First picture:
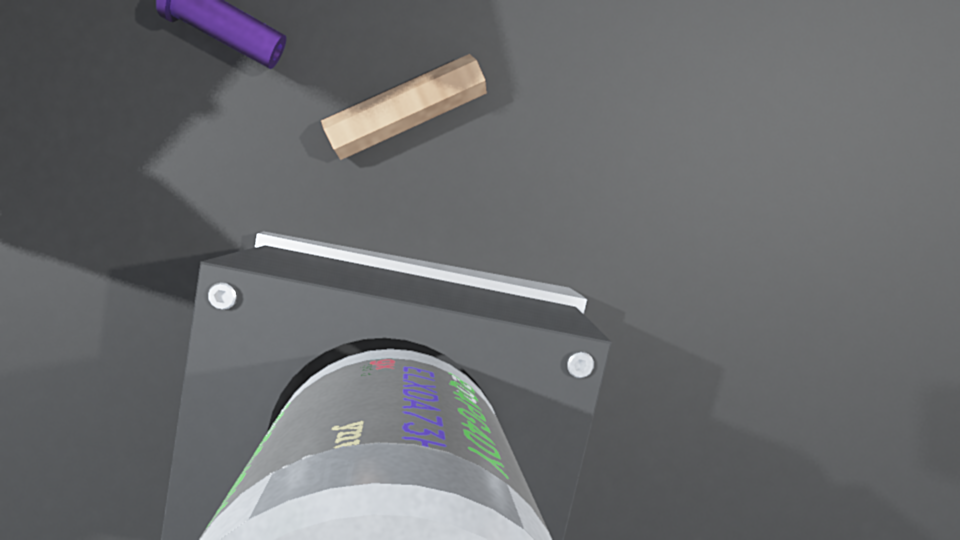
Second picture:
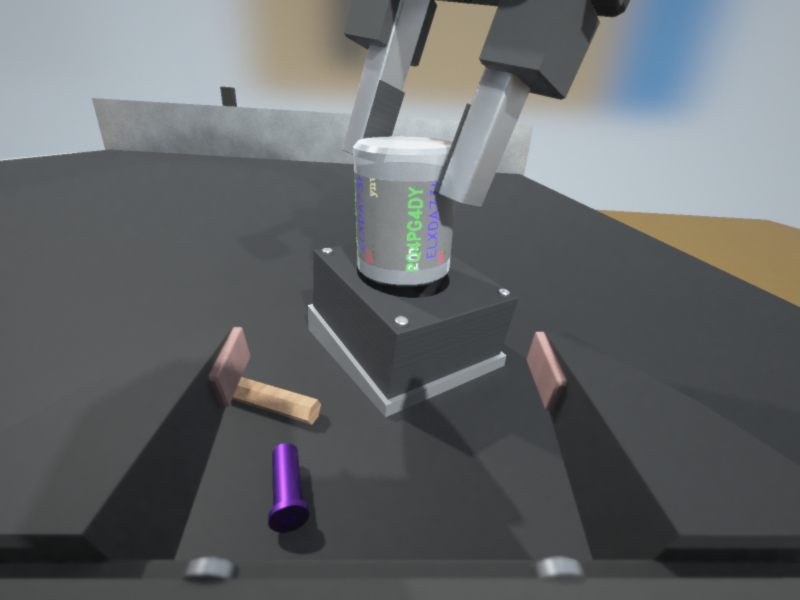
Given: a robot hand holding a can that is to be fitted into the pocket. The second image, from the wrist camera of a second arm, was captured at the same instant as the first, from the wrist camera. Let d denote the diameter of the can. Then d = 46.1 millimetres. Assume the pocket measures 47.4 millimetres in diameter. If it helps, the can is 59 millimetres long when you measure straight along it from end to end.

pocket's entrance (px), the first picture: [384, 451]
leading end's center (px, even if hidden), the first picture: [389, 460]
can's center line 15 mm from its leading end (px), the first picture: [386, 497]
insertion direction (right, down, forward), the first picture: [-0.03, -0.14, 0.99]
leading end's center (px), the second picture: [403, 267]
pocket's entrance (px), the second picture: [403, 273]
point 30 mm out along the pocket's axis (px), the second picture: [411, 216]
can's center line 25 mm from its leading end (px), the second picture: [404, 219]
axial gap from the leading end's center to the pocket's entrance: 2.4 mm
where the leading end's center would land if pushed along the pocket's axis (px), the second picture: [402, 271]
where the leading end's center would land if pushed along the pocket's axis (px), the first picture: [390, 455]
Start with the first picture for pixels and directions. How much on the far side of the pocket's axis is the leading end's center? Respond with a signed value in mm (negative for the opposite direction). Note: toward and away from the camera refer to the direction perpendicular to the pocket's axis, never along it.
+0.5
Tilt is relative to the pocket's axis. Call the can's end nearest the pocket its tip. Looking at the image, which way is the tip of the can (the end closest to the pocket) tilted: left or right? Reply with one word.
left
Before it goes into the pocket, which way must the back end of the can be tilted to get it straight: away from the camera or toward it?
The back end must be tilted 4° away from the camera.
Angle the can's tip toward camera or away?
toward
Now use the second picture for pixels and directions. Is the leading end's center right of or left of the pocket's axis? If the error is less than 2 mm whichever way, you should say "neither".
neither
